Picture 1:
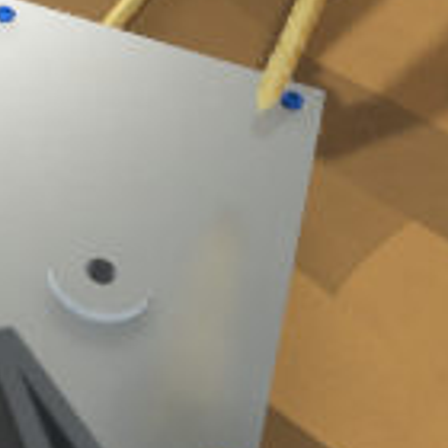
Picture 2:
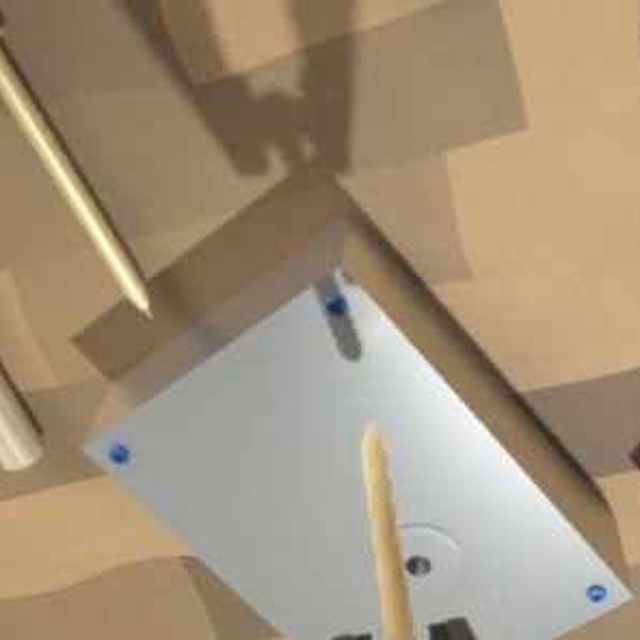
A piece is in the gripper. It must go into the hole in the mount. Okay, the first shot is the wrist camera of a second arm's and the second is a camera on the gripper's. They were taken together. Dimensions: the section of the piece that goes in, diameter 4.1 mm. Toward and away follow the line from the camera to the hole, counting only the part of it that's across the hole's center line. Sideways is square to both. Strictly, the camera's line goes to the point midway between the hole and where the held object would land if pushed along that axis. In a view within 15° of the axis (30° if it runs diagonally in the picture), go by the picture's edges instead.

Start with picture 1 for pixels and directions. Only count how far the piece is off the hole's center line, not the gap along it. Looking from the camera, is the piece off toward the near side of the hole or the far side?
Far side
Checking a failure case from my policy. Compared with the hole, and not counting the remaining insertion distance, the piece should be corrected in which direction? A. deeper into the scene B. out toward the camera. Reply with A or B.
B
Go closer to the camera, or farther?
Closer.
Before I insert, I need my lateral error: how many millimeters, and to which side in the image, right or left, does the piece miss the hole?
17.4 mm, right
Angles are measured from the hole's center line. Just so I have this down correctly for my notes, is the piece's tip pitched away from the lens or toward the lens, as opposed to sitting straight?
Away
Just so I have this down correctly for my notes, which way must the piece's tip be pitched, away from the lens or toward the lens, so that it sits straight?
Toward
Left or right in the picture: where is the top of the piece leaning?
Right
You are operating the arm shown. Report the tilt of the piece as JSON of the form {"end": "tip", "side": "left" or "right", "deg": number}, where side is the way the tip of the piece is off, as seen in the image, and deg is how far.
{"end": "tip", "side": "left", "deg": 4}
